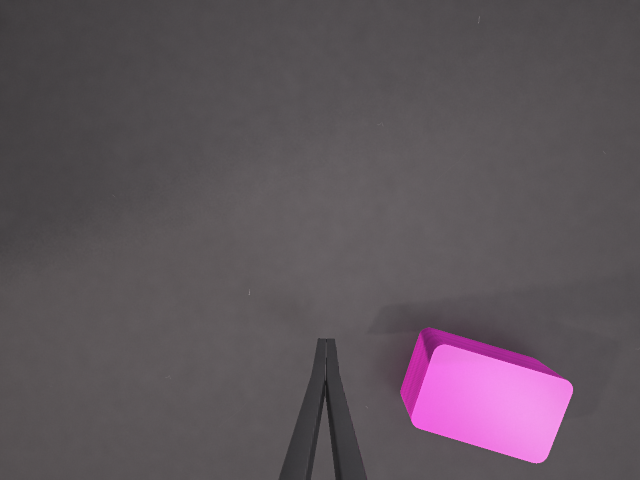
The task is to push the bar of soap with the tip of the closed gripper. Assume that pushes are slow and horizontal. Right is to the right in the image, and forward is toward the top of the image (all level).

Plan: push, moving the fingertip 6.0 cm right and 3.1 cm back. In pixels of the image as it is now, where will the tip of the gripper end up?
(430, 403)

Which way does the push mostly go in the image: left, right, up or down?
right

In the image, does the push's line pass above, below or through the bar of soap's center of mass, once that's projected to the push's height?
Below it

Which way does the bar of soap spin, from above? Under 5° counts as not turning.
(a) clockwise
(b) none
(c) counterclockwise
c
